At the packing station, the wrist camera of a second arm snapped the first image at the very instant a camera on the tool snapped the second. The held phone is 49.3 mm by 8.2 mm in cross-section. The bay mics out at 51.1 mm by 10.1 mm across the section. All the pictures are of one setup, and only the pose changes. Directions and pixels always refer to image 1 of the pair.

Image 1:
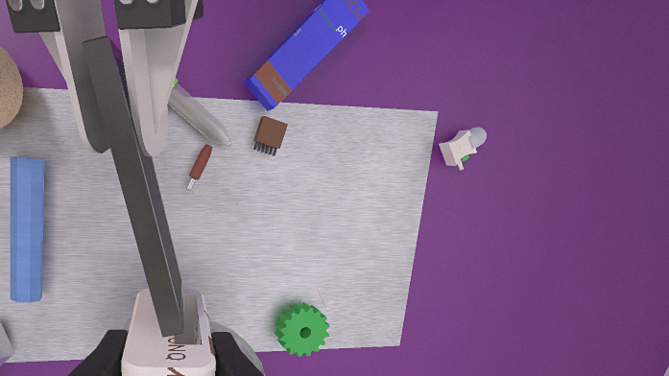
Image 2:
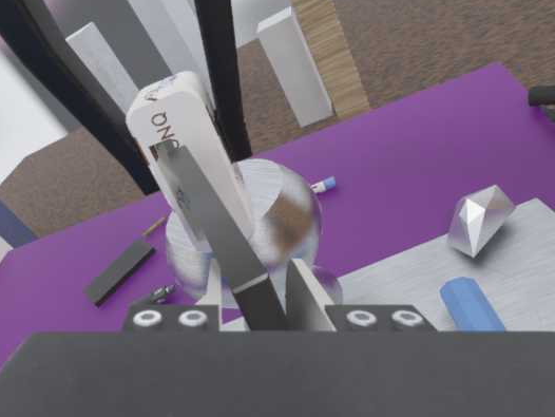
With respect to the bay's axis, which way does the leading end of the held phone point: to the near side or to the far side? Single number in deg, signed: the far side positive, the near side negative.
1
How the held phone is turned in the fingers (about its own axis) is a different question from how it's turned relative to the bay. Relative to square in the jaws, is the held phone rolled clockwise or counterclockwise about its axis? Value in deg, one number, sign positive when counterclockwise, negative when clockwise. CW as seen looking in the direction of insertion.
22
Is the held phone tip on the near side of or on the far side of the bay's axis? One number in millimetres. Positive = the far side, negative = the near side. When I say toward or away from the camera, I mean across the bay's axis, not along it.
3.5
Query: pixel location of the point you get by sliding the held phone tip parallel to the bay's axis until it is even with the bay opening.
[174, 312]

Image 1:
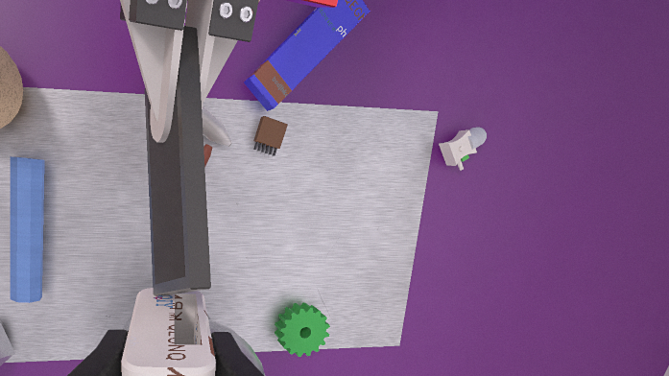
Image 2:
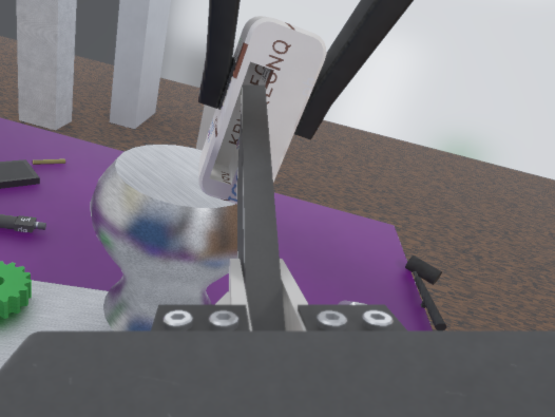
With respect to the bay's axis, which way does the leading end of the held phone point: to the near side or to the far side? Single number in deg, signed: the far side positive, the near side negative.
-23
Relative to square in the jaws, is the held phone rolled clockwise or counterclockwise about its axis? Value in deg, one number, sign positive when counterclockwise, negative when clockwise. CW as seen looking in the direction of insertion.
0
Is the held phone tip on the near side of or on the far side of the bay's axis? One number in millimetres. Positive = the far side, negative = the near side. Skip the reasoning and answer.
0.9
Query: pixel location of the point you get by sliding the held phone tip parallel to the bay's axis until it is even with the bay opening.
[177, 314]

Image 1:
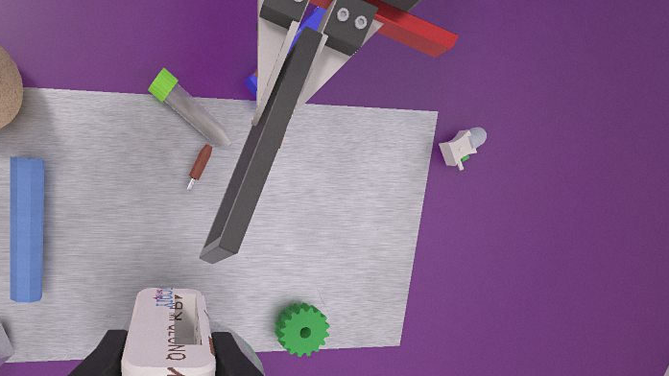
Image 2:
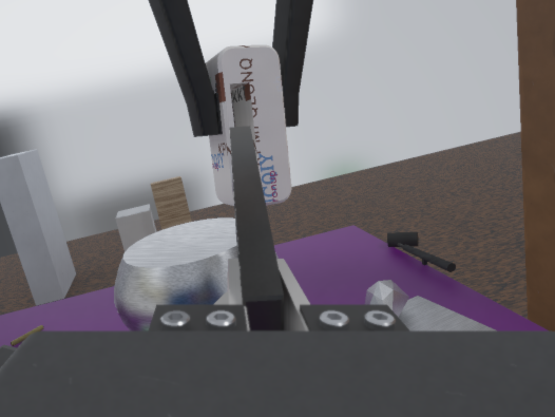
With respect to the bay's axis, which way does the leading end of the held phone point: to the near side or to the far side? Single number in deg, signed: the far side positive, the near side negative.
-25
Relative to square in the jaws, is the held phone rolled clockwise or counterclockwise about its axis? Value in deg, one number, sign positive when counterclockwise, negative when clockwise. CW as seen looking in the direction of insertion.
4
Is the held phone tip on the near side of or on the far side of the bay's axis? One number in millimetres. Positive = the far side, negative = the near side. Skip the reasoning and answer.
19.5
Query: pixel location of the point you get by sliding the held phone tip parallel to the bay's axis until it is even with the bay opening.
[212, 300]

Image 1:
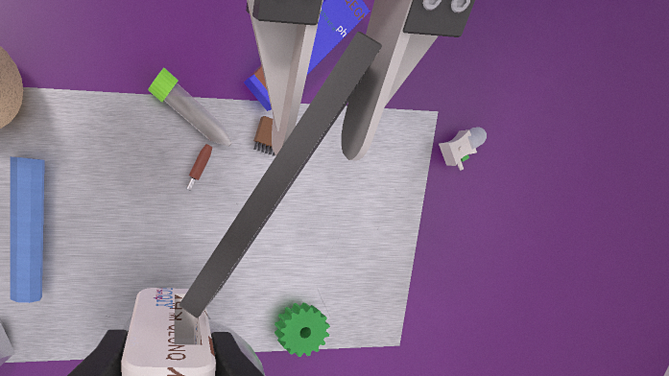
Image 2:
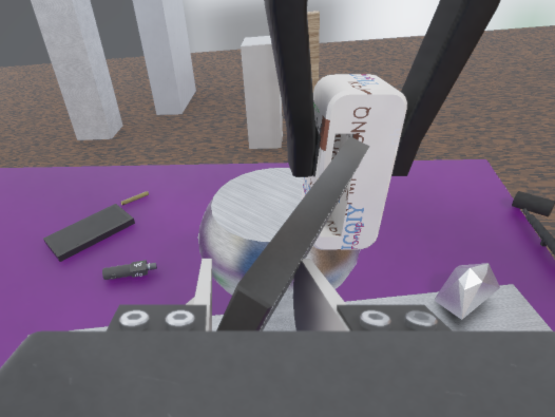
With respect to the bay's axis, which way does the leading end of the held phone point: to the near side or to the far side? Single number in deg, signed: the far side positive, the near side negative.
-1
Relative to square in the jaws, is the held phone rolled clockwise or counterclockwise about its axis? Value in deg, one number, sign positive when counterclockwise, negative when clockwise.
-18
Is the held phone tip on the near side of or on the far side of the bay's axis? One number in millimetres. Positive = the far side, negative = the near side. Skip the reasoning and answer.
-3.7
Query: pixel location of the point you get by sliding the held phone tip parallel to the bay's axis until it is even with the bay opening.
[200, 320]

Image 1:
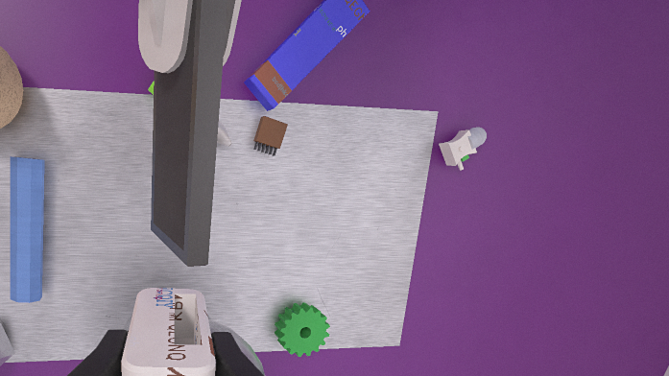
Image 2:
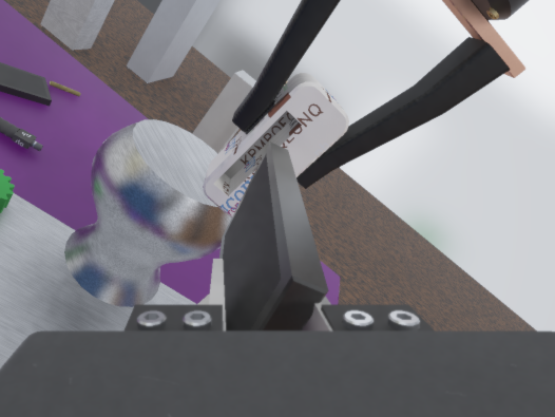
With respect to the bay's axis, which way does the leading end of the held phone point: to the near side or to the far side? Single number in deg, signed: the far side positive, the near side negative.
2
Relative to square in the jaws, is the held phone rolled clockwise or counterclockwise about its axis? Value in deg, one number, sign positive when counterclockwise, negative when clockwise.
-24
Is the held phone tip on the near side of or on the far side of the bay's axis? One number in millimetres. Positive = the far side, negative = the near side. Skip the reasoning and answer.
6.5
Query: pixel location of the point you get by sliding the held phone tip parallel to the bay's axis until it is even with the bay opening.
[174, 309]
